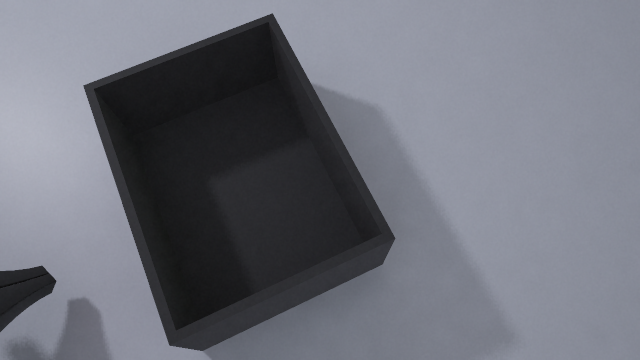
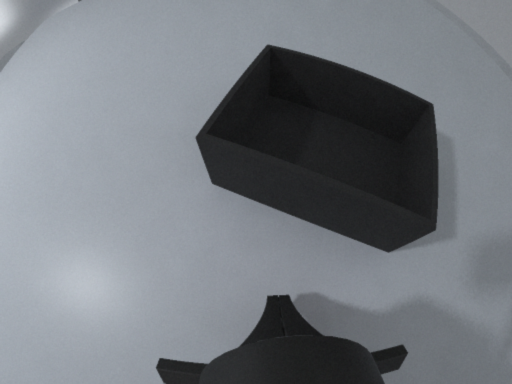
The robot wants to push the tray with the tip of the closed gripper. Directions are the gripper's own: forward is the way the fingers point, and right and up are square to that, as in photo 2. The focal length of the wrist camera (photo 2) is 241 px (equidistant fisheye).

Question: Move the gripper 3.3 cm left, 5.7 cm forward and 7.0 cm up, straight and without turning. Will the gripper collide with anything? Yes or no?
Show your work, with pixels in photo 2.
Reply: Path of the gripper's tip: [277, 300] to [220, 151]
Height above the table: 1.4 cm to 1.4 cm
After 6.7 cm, a finger hits the tray at [243, 184].
Answer: Yes

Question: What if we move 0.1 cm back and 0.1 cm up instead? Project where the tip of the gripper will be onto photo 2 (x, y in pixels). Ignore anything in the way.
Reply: [278, 300]
